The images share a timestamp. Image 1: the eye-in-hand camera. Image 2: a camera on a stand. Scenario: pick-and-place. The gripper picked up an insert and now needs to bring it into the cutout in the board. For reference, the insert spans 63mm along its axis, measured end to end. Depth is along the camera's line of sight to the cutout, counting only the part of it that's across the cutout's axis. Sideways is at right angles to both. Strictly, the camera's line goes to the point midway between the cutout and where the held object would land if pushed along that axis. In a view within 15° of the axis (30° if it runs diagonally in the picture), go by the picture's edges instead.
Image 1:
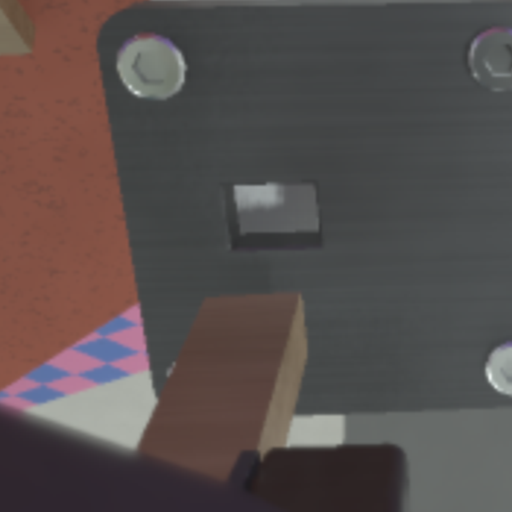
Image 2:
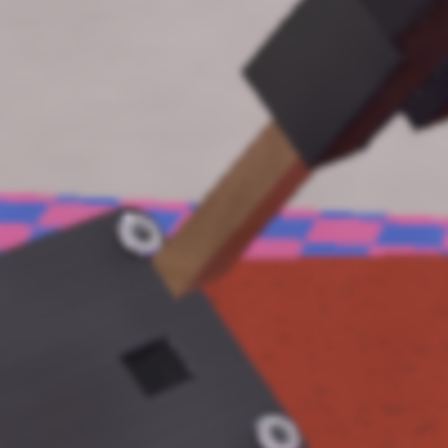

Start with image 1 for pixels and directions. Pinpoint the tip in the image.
(257, 325)
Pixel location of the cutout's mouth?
(271, 216)
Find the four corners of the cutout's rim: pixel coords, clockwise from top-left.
(221, 186), (314, 184), (320, 246), (230, 249)
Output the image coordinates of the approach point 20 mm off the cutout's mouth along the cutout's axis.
(231, 283)
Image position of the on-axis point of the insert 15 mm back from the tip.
(234, 390)
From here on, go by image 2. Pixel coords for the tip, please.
(187, 268)
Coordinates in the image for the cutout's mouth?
(158, 365)
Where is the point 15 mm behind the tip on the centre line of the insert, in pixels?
(239, 207)
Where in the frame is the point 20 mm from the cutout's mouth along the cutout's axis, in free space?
(233, 284)
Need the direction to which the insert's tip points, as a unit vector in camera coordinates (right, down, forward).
[-0.54, 0.61, 0.58]
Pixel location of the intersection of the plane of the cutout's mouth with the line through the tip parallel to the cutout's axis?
(129, 331)
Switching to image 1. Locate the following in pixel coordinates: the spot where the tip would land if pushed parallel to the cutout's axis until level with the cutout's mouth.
(285, 270)
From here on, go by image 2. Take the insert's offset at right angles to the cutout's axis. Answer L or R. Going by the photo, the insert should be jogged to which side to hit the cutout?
R
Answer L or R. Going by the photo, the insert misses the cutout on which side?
L
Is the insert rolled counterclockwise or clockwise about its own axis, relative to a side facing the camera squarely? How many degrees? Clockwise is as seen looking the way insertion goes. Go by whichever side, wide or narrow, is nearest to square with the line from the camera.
Clockwise, 20 degrees
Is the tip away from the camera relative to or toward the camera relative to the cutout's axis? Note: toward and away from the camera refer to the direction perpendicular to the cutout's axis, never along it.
Away
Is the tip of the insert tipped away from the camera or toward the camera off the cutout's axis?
Away
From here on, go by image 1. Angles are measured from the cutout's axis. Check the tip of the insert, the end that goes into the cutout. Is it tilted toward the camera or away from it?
Away from it
